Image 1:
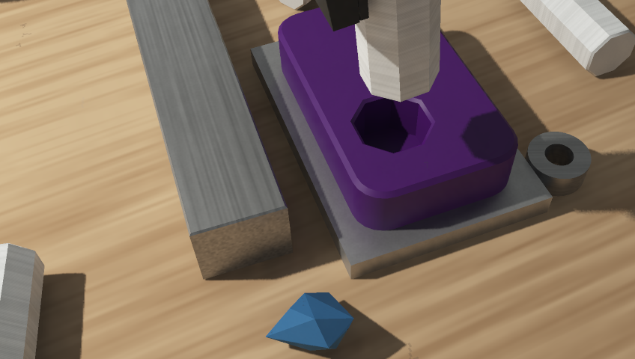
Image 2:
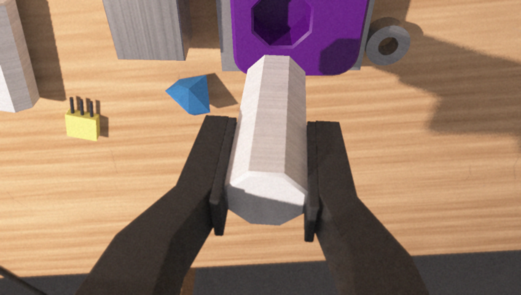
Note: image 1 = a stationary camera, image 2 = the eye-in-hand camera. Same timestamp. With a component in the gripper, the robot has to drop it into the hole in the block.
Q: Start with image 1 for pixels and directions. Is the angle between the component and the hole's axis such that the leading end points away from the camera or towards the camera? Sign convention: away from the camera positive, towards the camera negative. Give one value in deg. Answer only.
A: +2
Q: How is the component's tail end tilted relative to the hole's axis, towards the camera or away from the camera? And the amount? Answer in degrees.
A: towards, 2°
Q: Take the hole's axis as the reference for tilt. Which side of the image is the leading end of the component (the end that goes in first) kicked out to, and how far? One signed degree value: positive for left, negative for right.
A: -5°
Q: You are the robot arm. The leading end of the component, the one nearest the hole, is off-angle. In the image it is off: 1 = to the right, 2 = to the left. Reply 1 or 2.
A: 1
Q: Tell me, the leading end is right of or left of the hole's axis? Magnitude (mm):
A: right, 1.0 mm
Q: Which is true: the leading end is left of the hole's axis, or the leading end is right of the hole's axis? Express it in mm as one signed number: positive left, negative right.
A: -1.0
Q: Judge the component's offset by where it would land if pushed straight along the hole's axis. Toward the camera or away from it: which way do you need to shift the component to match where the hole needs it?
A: Away
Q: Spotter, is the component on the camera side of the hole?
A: Yes
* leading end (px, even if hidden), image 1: [399, 74]
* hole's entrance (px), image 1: [392, 121]
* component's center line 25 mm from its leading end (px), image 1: [396, 2]
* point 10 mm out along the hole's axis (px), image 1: [394, 98]
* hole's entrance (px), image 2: [282, 20]
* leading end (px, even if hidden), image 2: [276, 79]
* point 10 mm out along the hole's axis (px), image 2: [283, 31]
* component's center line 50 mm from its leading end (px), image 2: [266, 186]
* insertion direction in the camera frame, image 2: [-0.01, -0.68, 0.73]
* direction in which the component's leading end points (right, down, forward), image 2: [0.08, -0.68, 0.73]
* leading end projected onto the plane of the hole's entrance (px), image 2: [273, 41]
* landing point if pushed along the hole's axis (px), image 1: [394, 144]
